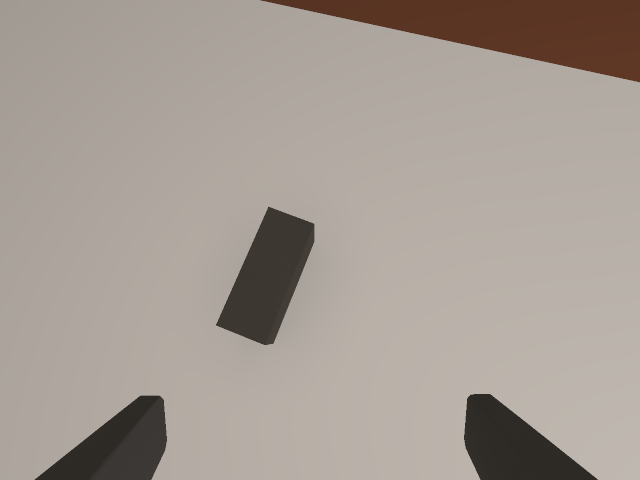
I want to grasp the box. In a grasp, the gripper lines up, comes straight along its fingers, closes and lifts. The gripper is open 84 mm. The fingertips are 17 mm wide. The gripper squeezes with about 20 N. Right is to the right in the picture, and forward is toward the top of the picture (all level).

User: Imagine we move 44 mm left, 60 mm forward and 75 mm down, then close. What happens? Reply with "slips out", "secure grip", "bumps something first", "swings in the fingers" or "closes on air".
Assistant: secure grip

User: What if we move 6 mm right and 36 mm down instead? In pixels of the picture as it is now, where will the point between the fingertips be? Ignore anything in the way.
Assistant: (331, 398)

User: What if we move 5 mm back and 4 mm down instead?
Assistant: (316, 435)
